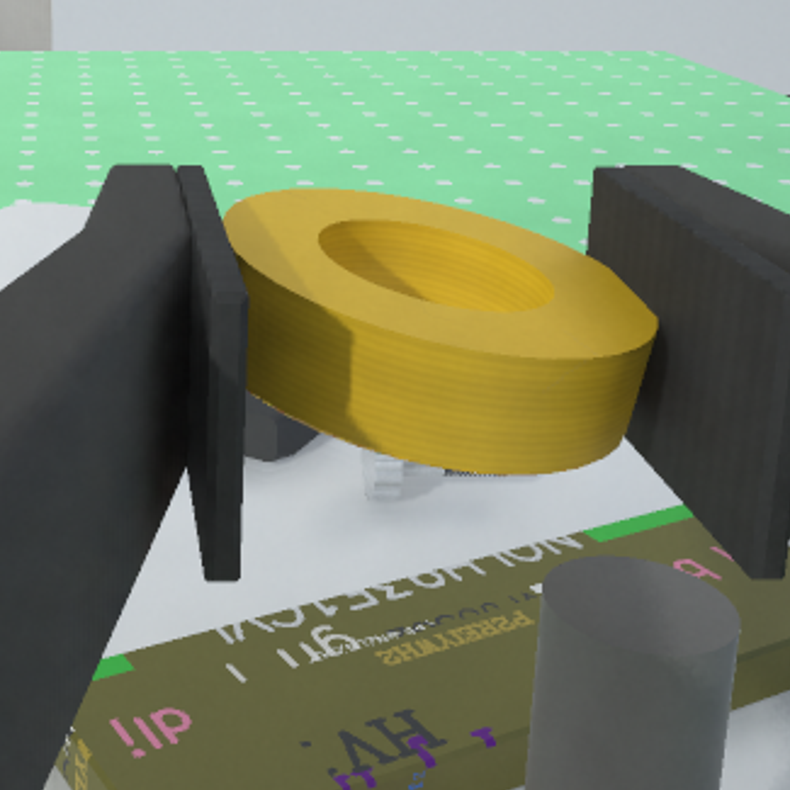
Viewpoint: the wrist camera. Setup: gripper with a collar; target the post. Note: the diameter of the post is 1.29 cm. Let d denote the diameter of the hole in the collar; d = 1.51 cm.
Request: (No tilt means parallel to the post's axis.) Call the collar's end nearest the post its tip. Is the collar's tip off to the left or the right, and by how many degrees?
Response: The left, 10°
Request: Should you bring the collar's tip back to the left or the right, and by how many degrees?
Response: The right, 10°
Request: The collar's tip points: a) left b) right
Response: a
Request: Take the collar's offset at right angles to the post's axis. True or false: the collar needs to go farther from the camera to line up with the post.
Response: True
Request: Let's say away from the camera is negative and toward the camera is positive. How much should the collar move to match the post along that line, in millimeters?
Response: -6.0 mm
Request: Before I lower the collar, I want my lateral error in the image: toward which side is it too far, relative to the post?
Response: The left.
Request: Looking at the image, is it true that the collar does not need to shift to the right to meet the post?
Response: No
